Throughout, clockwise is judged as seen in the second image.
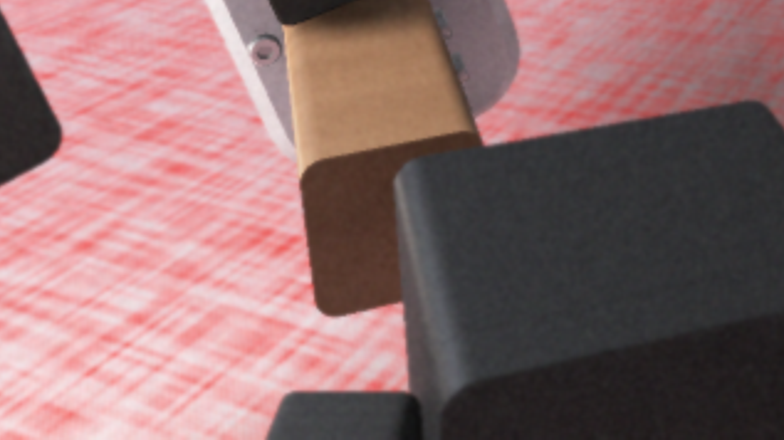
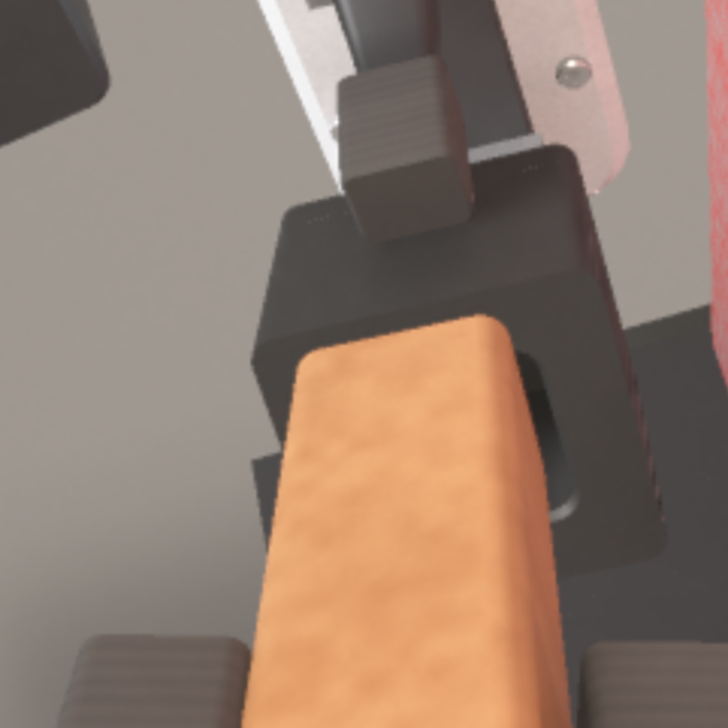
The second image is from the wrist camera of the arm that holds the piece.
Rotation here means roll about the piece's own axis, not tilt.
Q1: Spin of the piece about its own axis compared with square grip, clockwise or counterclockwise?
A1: Counterclockwise

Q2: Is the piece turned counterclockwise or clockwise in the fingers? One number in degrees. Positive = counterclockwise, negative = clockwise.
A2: 15
